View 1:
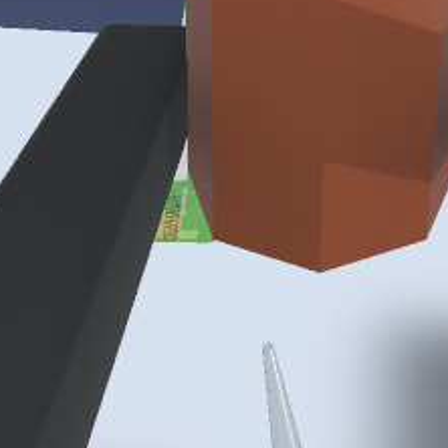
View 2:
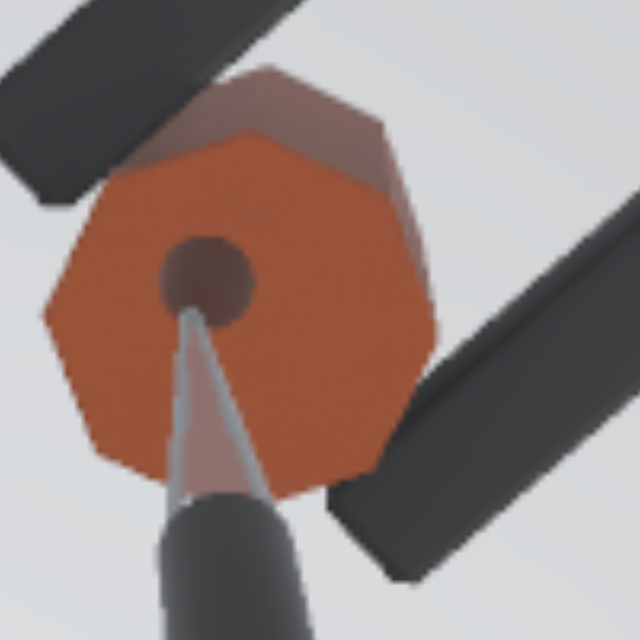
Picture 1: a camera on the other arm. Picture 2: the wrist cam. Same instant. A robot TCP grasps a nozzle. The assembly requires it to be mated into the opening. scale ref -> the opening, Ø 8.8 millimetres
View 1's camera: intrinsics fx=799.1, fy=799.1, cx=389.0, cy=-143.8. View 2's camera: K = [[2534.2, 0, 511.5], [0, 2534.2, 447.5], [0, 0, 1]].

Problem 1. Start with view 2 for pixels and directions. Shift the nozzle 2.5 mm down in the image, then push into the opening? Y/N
No. Swing the nozzle's back end 5.8° left and 7.1° up in the image, pivoting on its tip. Then make that move, and push it straight in.

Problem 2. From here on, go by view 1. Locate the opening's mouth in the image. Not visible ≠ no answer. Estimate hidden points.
(284, 176)

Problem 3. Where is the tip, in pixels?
(267, 347)

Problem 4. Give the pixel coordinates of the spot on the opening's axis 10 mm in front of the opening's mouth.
(283, 238)

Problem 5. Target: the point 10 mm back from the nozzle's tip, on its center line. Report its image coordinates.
(278, 401)

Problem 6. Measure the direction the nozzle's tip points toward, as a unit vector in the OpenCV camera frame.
[-0.11, -0.96, -0.27]

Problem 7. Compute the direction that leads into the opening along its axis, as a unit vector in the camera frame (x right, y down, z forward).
[0.05, -0.97, -0.25]

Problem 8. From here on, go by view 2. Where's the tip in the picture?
(190, 316)

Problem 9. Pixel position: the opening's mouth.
(206, 282)

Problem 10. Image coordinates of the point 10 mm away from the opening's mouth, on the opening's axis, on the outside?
(200, 304)

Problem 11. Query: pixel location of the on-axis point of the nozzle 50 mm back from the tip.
(228, 572)

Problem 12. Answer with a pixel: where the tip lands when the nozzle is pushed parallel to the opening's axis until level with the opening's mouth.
(207, 256)

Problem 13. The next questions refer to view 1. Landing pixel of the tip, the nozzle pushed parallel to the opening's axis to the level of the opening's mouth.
(270, 184)
